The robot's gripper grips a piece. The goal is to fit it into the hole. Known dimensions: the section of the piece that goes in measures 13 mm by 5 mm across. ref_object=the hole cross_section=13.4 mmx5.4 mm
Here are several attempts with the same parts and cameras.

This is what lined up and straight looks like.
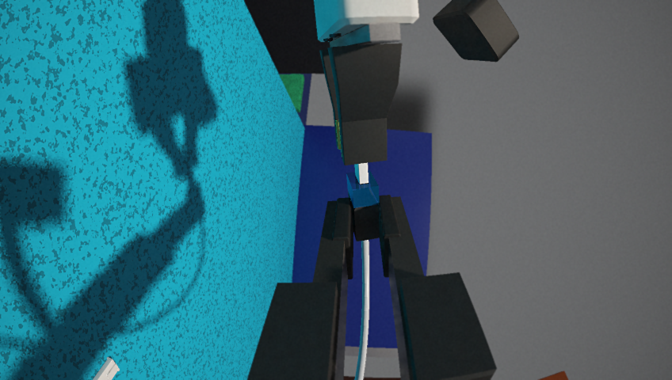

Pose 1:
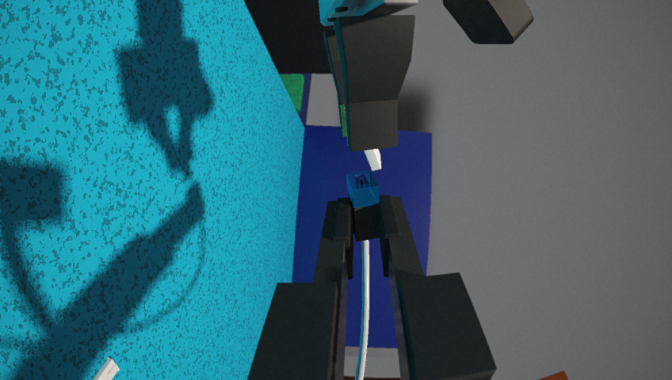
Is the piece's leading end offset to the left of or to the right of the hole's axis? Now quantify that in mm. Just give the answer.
right, 8.3 mm
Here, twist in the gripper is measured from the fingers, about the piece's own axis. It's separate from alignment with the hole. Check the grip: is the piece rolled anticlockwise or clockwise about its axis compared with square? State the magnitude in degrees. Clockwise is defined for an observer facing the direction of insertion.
clockwise, 16°
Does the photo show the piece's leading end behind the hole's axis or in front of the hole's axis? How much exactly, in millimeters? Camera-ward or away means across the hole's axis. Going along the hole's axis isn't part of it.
in front, 4.7 mm

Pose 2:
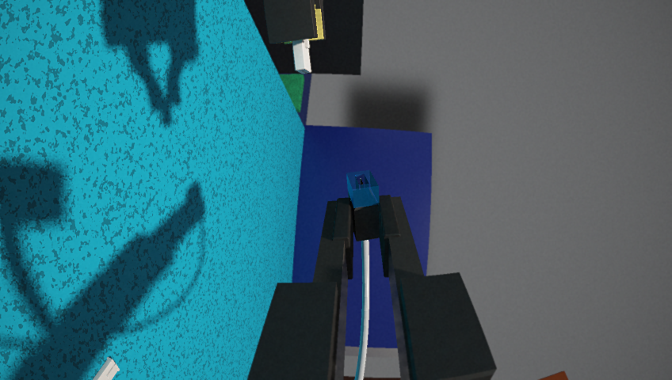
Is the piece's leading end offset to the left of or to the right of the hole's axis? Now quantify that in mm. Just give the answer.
left, 24.6 mm
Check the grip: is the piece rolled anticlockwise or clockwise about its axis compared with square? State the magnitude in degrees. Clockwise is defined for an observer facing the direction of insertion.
0°
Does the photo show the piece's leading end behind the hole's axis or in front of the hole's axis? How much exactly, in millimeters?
in front, 1.6 mm

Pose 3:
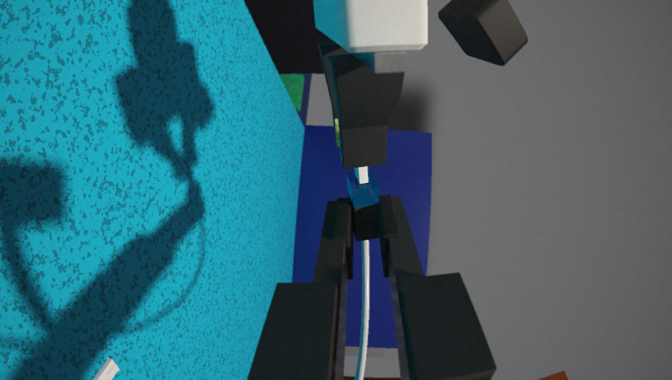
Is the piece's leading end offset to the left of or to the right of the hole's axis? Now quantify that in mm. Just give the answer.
0.0 mm
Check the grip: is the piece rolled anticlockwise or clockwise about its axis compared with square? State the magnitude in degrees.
0°
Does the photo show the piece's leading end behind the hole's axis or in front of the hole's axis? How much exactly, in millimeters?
0.0 mm

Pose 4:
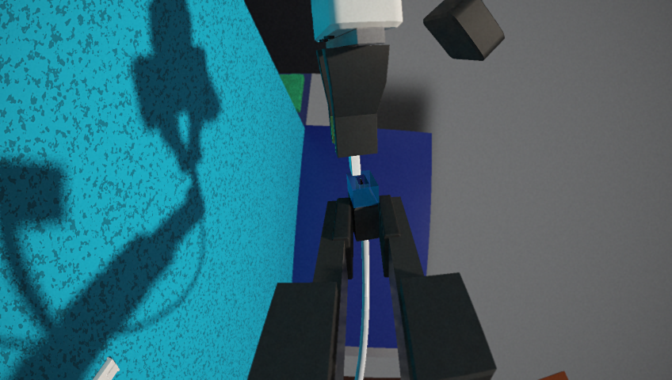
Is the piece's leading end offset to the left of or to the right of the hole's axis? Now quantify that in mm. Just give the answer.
left, 3.5 mm
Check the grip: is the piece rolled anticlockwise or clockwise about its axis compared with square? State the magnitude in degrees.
clockwise, 3°
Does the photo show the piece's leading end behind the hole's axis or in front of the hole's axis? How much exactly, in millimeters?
behind, 10.6 mm

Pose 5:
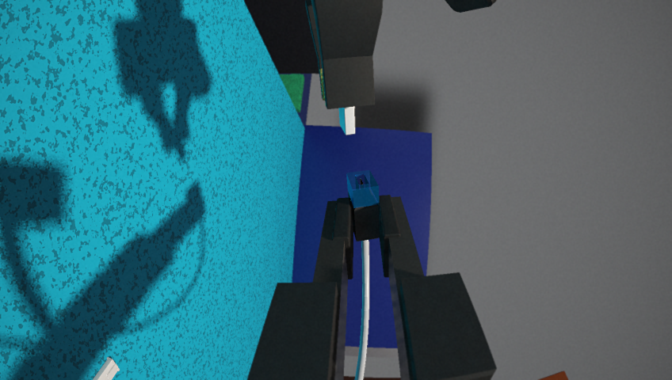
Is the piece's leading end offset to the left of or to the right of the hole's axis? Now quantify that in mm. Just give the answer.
left, 5.8 mm
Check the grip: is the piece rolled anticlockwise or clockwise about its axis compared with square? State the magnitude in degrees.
anticlockwise, 5°
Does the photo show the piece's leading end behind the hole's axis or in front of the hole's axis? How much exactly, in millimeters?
behind, 0.1 mm

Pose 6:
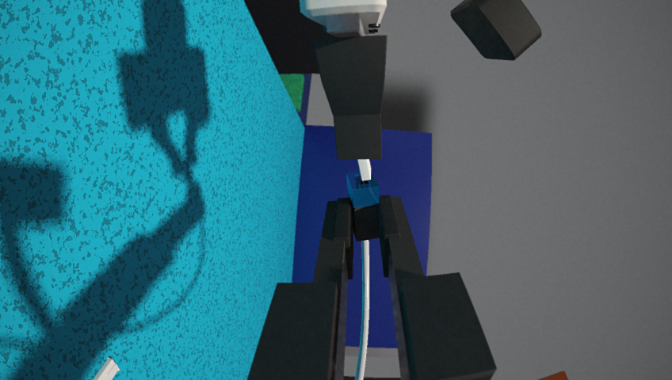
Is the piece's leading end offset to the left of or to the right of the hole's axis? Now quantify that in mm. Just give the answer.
right, 2.8 mm
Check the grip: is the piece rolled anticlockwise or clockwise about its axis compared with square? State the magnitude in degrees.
0°
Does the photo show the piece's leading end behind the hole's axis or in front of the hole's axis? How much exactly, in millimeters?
in front, 3.0 mm

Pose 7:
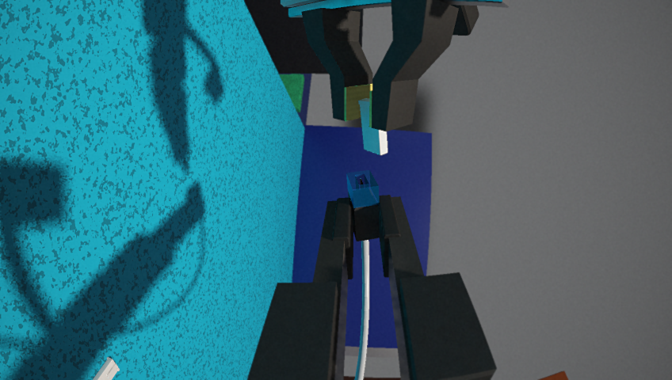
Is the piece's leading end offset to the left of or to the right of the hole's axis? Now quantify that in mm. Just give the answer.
right, 8.1 mm
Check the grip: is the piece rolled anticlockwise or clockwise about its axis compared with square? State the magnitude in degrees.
clockwise, 9°
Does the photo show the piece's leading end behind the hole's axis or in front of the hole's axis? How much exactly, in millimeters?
in front, 7.8 mm
